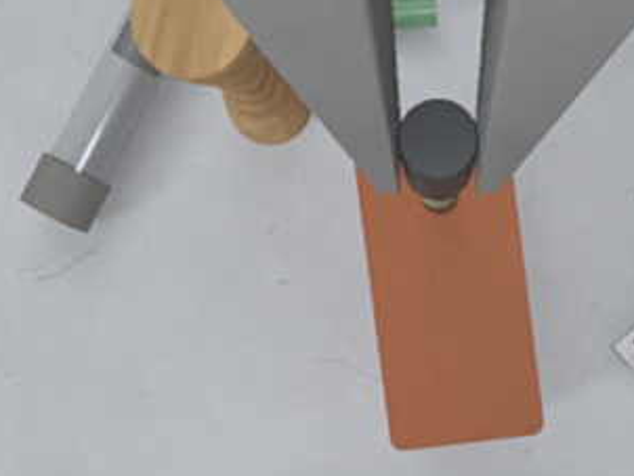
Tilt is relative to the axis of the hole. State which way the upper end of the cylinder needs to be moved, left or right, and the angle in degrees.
Left, 2.5 degrees

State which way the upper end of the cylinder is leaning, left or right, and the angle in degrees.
Right, 2.5 degrees

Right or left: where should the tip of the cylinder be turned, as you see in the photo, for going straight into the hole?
right
